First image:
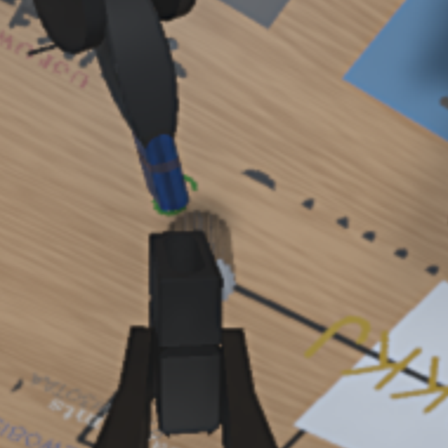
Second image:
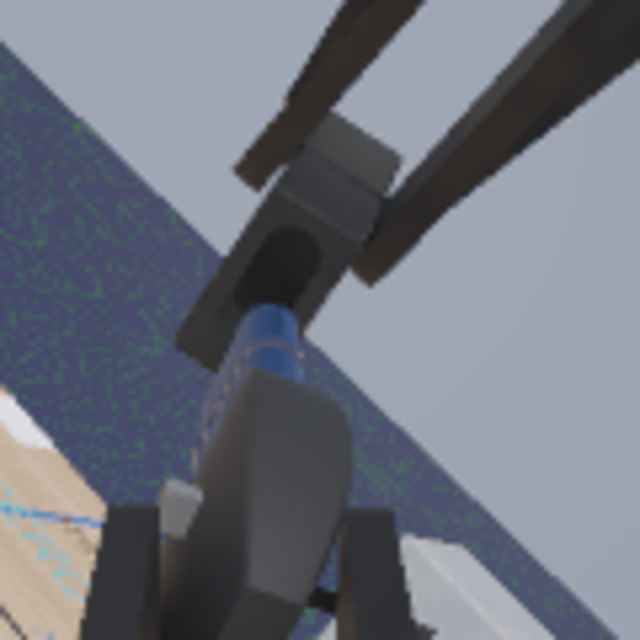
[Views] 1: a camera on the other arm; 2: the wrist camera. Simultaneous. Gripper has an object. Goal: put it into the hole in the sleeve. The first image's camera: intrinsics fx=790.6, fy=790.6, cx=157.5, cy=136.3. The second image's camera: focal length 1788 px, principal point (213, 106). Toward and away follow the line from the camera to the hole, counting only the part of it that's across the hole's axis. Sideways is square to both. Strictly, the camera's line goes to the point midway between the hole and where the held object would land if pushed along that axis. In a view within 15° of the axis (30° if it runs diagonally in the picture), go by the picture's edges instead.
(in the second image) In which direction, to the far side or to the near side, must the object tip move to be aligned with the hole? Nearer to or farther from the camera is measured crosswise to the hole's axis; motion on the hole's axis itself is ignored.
near side
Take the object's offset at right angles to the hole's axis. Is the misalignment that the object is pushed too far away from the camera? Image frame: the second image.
Yes
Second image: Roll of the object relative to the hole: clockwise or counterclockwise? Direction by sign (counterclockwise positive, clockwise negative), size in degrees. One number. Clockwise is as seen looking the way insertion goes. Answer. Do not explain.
7
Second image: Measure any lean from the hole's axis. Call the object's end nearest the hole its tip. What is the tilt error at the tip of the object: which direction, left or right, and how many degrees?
Left, 14°
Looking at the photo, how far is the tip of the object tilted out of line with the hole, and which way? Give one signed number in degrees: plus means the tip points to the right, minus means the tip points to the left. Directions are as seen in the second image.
-14°
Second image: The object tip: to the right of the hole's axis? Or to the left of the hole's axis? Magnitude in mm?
1.7 mm right
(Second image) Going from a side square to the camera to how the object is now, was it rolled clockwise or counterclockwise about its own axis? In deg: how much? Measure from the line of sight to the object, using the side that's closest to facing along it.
23° clockwise
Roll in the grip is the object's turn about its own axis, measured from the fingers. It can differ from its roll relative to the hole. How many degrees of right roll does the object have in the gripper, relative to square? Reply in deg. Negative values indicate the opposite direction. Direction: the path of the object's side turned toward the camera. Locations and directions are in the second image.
23
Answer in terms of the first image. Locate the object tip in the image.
(168, 195)
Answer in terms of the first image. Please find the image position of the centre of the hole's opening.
(183, 252)
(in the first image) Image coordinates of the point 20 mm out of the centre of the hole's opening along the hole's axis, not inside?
(184, 113)
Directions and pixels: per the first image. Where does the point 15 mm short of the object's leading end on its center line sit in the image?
(141, 94)
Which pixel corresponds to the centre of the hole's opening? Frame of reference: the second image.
(264, 295)
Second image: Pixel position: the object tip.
(248, 369)
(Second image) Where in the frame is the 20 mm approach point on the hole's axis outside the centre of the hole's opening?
(204, 401)
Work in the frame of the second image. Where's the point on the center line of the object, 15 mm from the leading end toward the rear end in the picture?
(246, 484)
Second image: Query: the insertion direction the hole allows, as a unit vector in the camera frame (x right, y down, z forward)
[0.24, -0.27, 0.93]
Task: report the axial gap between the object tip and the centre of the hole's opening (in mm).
7.6
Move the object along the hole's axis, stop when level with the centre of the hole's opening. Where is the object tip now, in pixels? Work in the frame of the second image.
(269, 331)
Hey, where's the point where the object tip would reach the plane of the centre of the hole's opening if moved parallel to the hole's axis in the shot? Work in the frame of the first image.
(168, 246)
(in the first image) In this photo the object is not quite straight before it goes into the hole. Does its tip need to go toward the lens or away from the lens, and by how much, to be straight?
Toward the lens, 2°
